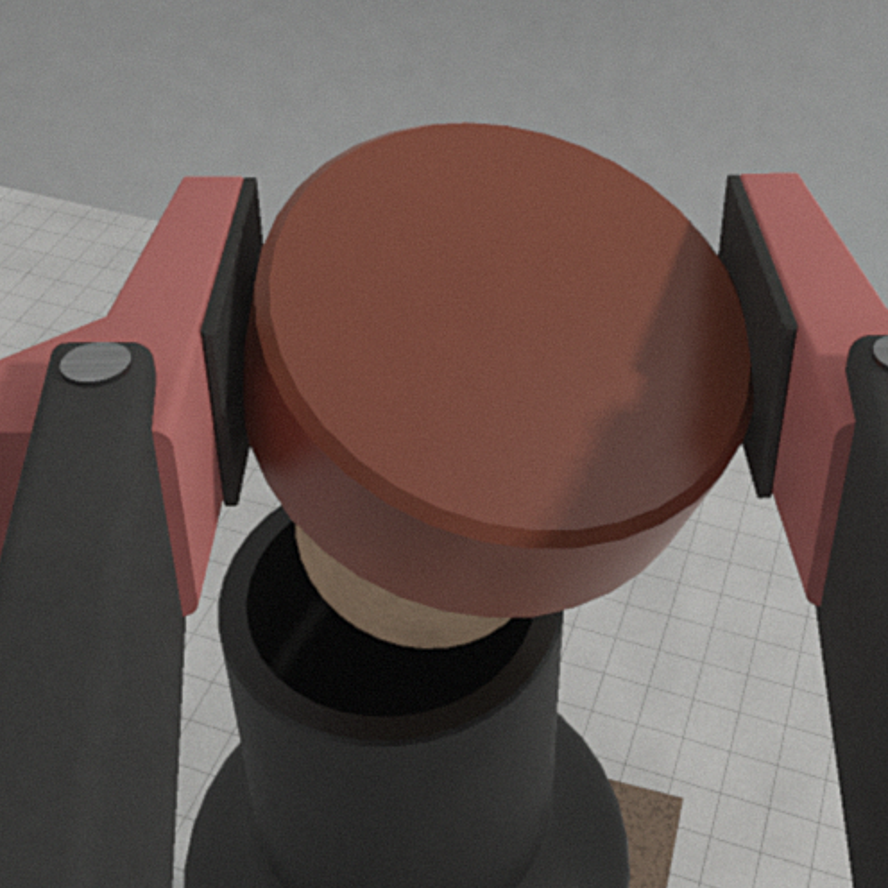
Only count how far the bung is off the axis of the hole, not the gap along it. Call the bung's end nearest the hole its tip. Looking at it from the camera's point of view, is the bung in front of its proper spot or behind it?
behind
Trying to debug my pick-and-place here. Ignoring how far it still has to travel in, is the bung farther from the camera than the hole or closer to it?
Farther
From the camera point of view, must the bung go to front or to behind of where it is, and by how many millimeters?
To front, 2.5 mm
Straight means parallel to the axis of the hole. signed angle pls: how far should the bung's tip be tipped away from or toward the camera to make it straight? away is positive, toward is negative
-15°
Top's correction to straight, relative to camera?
15° away from the camera.
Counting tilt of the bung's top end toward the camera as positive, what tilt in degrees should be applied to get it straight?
-15°
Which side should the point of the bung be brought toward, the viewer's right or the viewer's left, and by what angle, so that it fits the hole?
The viewer's right, 12°
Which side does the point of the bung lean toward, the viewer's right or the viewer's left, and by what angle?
The viewer's left, 12°
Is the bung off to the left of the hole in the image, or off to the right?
It's off to the right.
